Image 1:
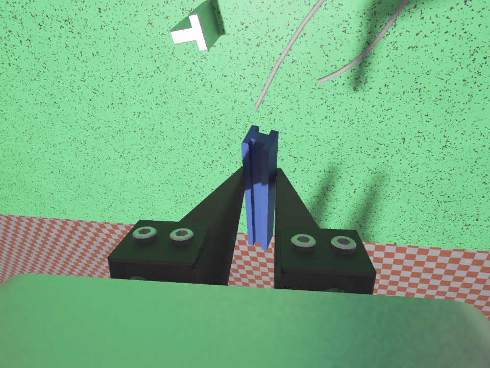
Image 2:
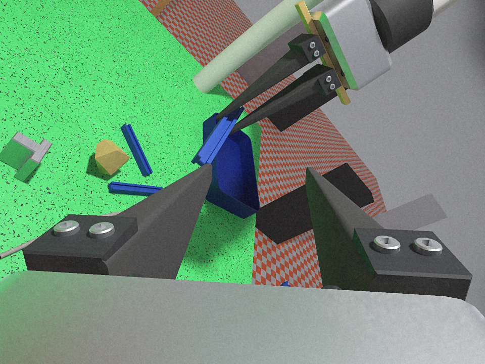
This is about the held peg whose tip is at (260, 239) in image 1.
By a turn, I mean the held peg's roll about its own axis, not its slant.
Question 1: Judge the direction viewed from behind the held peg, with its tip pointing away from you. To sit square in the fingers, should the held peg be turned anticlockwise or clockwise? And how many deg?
17° anticlockwise

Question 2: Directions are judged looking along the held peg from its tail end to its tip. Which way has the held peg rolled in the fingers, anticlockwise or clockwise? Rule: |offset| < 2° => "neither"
clockwise

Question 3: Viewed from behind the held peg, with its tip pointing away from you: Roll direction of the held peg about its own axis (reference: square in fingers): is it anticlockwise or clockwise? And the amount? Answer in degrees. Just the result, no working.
17° clockwise

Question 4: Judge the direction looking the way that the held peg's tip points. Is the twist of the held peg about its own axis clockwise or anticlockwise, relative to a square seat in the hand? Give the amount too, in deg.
17° clockwise
